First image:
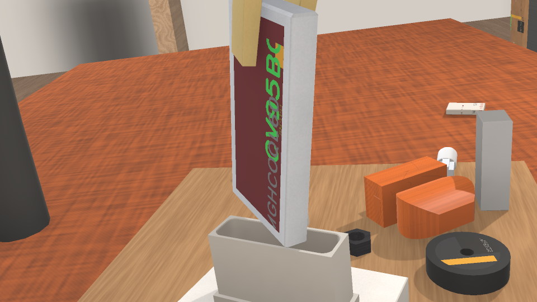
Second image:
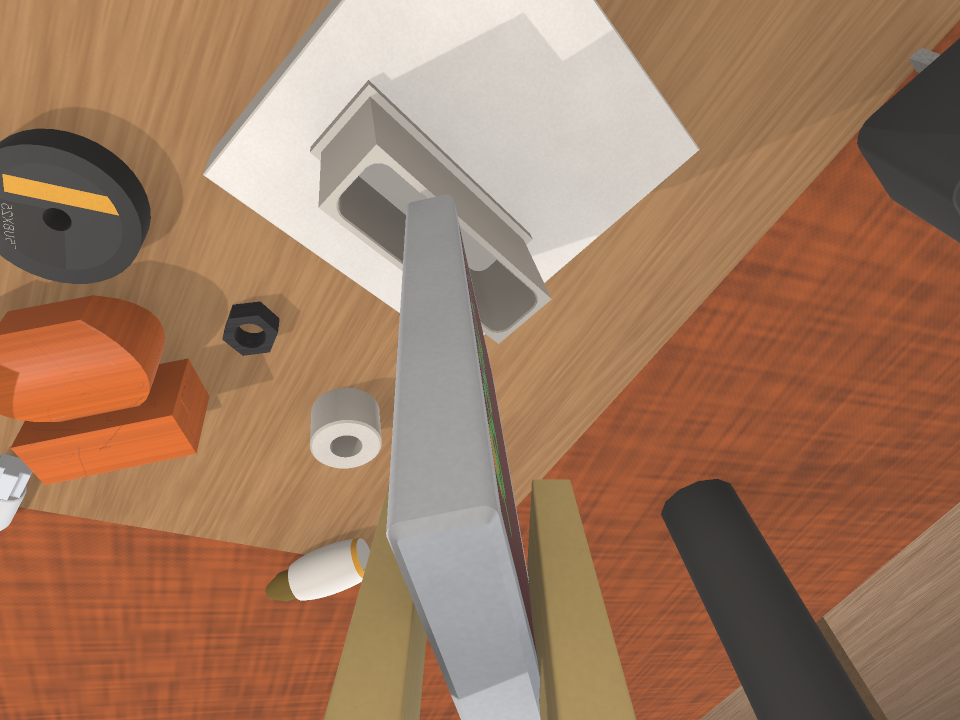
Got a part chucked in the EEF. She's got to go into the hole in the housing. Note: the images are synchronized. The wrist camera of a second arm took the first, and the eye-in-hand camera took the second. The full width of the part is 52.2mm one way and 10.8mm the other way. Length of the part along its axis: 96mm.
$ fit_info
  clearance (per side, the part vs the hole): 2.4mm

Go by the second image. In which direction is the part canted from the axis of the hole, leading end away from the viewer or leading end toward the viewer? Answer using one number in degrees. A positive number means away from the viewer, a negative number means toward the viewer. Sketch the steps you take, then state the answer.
Leading end at (453, 299)
50 mm back along its center line: (465, 426)
If it were straight, that would be at (492, 451)
The difference has a component of 27.6 px toward the viewer
At about 3.72 px/mm, that's 27.6 / 3.72 = 7.4 mm
Its rear end leans asin(7.4 / 50) = 9° that way, so its leading end points away from the viewer
=> 9
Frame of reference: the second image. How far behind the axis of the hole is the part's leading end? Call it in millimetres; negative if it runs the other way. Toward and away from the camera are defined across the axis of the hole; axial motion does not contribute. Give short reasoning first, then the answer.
The second image: leading end at (453, 299), hole at (445, 257)
The first image: leading end at (266, 215), hole at (276, 234)
Let g be the gap along the axis, d the offset away from the second image's camera, and s the offset to the right in the second image
s ≈ -0.8 mm
In the second image it looks 10.2 mm out along the axis: 0.52 g + 0.86 d = 10.2
In the first image it looks 8.9 mm out along the axis: 0.87 g + 0.45 d - 0.22 s = 8.9
Solving: g = 5.7 mm, d = 8.4 mm
=> 8.4
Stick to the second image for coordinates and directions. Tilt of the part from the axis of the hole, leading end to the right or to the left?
right
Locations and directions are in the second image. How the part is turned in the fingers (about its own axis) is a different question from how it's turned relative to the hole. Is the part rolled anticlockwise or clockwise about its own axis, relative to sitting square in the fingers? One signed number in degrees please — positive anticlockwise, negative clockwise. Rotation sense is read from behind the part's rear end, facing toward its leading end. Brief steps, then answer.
Across its leading end, its midline runs from (436, 302) to (470, 295)
Square in the fingers, that would run from (435, 299) to (471, 298)
So it's rolled about 11° anticlockwise
=> 11
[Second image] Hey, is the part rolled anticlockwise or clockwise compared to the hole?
clockwise
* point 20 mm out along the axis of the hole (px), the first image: (270, 193)
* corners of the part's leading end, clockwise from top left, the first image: (234, 192), (250, 188), (304, 242), (286, 247)
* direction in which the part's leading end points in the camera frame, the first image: [-0.01, 0.89, 0.45]
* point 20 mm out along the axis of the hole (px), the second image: (458, 304)
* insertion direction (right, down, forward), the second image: [-0.18, -0.63, 0.75]
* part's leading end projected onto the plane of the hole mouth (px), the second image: (450, 286)
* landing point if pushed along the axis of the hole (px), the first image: (268, 226)
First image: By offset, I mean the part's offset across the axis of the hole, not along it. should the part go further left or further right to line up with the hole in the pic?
further right
